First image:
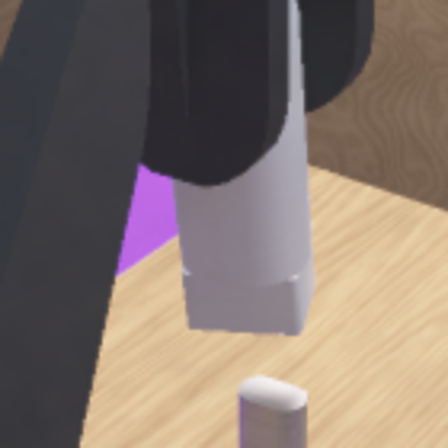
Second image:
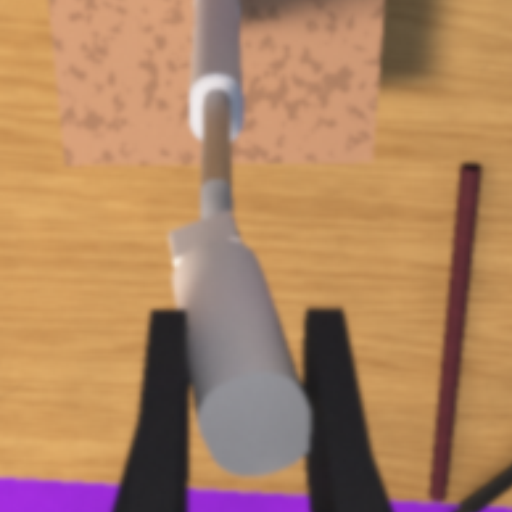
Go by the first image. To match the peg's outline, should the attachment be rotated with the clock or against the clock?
with
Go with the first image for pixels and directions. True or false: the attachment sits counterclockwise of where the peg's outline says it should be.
True.
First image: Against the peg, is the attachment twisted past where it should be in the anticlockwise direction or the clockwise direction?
anticlockwise
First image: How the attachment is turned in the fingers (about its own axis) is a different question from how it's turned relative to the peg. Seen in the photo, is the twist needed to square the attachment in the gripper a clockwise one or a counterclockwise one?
It's a clockwise twist.
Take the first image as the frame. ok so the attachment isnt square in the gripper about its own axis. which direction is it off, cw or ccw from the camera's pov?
ccw
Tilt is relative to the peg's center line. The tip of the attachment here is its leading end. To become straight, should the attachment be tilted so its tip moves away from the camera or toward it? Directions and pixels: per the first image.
It should be tilted so its tip moves toward the camera.
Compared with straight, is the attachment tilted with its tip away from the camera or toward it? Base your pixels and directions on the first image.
It's tilted with its tip away from the camera.
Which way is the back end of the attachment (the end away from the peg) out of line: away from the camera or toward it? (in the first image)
Toward it
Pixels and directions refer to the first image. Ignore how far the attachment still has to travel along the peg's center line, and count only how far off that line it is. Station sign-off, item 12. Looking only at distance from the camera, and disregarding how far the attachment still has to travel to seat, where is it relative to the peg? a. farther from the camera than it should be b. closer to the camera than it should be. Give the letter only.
a
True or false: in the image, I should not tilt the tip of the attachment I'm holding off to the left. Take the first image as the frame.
False
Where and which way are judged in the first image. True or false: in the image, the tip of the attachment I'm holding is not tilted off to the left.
True
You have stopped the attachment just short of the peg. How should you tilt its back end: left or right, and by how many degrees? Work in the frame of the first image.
Right, 4°
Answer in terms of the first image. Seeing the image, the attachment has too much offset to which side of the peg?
The left
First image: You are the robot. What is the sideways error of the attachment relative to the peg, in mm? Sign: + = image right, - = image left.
-2.4 mm
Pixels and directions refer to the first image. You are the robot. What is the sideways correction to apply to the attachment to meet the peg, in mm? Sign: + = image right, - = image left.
+2.4 mm
